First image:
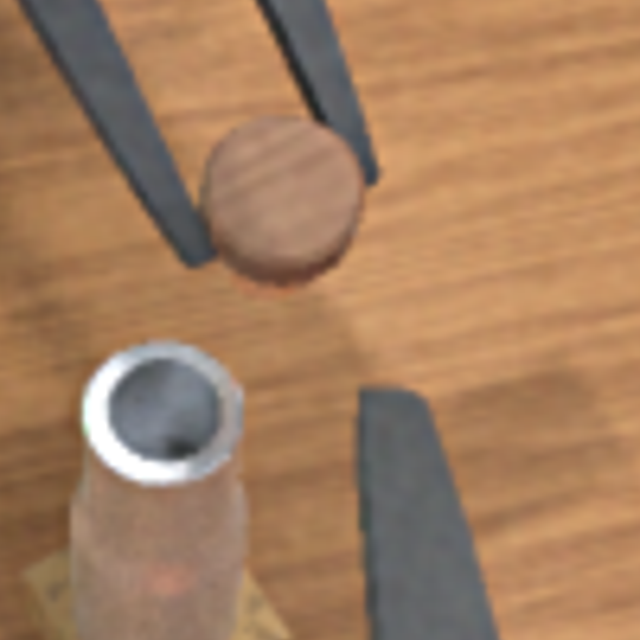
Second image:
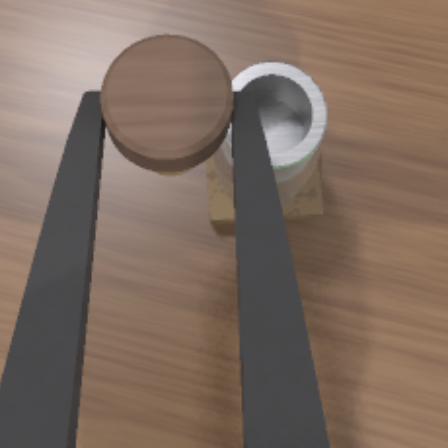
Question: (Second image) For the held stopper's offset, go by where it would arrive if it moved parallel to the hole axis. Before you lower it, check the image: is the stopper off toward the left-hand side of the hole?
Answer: Yes
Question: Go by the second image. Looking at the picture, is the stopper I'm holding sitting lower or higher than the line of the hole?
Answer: lower
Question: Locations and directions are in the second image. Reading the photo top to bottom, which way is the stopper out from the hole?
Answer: Toward the bottom
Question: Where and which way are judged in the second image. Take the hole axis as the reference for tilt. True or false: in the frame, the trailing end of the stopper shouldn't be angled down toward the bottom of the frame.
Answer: False
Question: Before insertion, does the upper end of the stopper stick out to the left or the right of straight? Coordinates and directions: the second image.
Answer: right
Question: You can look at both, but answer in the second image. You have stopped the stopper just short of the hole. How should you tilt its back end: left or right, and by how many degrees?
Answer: Left, 2°
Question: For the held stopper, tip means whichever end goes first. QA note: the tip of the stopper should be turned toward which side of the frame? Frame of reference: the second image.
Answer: Right
